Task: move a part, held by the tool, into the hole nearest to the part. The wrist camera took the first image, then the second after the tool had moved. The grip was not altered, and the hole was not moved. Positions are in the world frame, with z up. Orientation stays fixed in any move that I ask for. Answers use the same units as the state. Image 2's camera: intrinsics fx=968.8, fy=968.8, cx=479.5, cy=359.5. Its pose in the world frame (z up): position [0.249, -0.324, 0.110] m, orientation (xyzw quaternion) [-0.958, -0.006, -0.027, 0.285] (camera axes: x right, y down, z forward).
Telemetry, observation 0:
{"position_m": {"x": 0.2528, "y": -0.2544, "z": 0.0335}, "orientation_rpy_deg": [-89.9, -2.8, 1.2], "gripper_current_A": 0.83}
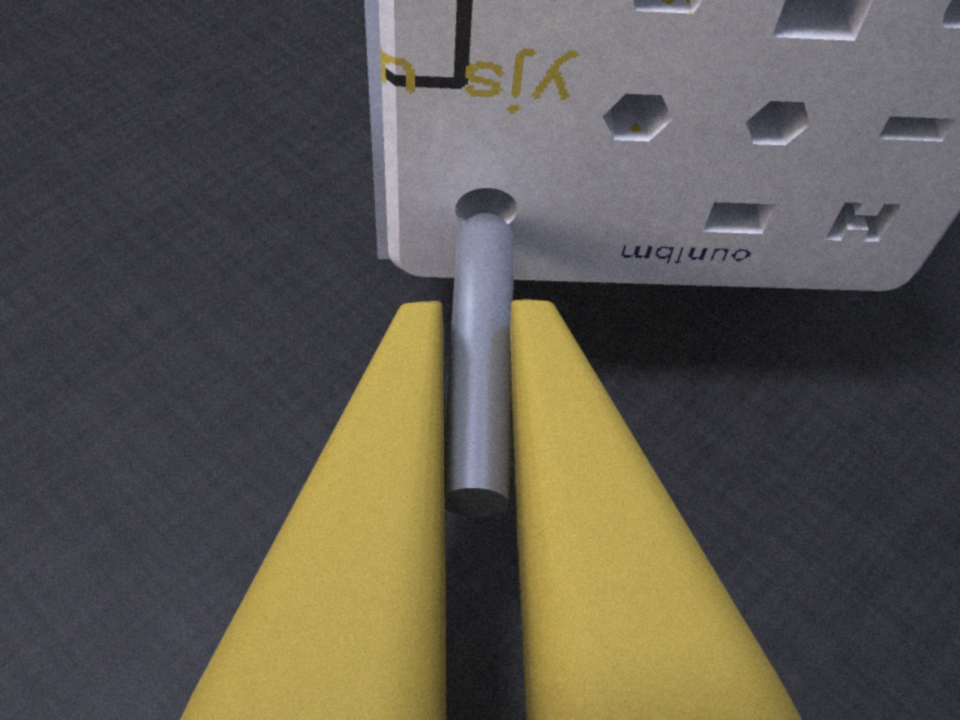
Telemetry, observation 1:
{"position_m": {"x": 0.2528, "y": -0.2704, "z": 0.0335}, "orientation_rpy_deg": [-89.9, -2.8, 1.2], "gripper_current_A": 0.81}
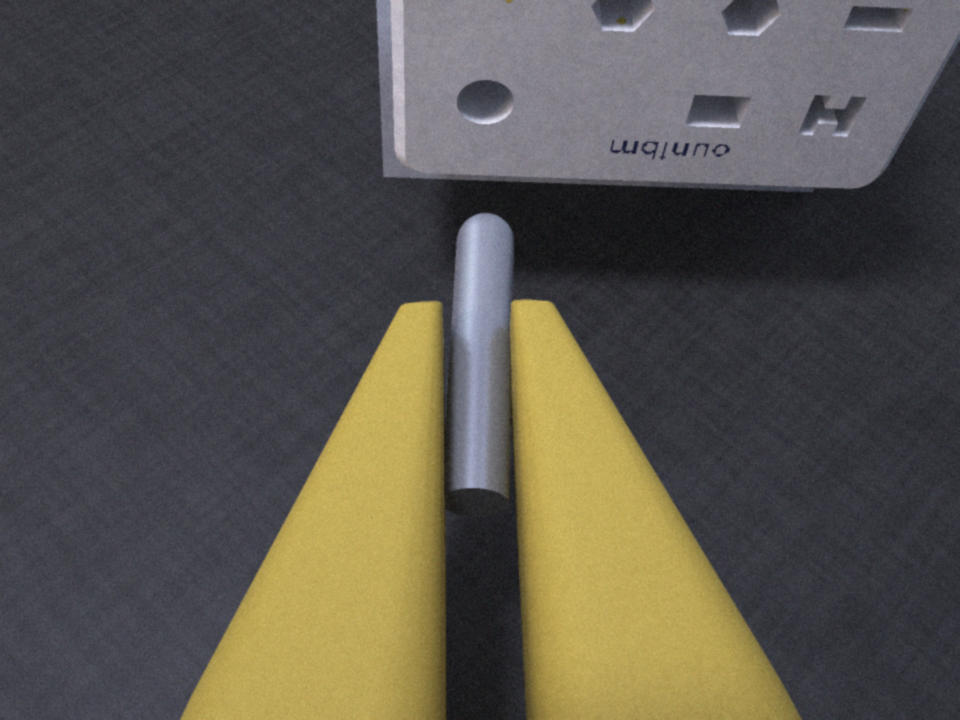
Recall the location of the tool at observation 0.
{"x": 0.2528, "y": -0.2544, "z": 0.0335}
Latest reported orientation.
[-89.9, -2.8, 1.2]
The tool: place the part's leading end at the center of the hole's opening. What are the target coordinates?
{"x": 0.2527, "y": -0.2542, "z": 0.0351}
